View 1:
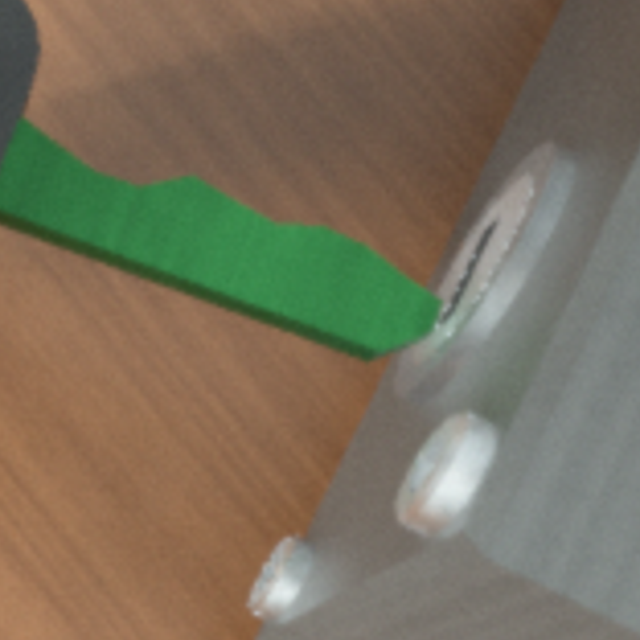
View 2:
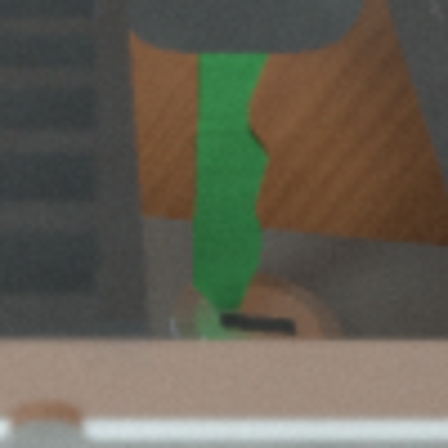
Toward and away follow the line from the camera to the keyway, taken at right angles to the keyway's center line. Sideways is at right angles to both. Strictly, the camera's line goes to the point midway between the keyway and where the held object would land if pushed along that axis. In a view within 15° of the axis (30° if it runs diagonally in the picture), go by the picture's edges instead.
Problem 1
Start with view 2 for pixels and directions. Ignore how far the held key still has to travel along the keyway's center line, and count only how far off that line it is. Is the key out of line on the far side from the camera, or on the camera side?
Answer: On the far side from the camera, 2 mm.
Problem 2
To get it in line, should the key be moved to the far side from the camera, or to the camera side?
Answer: To the camera side, 2 mm.
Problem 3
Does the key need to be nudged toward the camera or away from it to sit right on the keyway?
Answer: Toward it
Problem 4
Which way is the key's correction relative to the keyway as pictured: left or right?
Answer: Right
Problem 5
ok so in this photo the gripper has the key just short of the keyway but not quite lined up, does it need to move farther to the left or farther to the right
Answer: farther to the right
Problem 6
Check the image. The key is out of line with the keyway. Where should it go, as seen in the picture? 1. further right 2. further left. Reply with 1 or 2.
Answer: 1
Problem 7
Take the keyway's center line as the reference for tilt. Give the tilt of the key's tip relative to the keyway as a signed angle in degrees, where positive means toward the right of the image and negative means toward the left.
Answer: +6°
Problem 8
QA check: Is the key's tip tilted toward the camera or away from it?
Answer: The tip is tilted 3° away from the camera.
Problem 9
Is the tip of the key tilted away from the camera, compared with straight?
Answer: Yes
